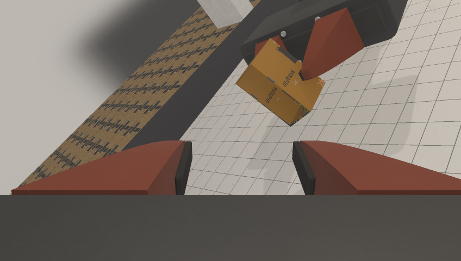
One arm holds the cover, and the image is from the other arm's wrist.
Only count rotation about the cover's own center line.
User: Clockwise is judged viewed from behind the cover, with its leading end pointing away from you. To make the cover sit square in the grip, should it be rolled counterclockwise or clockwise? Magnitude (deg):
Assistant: counterclockwise, 24°

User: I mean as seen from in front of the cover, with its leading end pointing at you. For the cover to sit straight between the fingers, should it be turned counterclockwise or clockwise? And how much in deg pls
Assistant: clockwise, 24°

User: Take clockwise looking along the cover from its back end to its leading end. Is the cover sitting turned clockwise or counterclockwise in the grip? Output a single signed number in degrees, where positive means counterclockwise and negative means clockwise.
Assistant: -24
